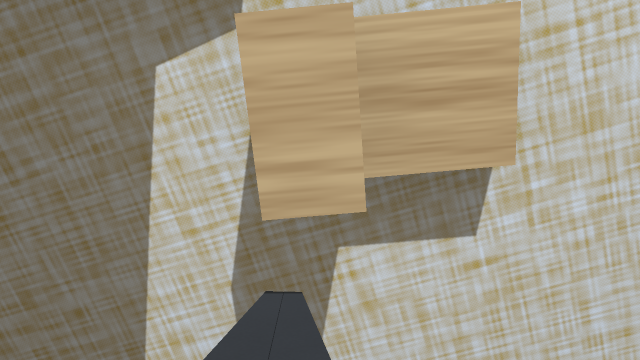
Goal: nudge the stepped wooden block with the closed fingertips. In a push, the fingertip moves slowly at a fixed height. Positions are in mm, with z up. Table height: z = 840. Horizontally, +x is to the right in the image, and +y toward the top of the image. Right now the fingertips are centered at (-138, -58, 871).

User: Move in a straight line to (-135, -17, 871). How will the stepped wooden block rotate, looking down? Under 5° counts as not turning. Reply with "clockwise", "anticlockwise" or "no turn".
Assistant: clockwise

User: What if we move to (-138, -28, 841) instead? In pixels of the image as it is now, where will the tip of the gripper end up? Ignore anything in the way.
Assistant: (289, 189)

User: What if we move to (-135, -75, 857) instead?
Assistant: (296, 321)
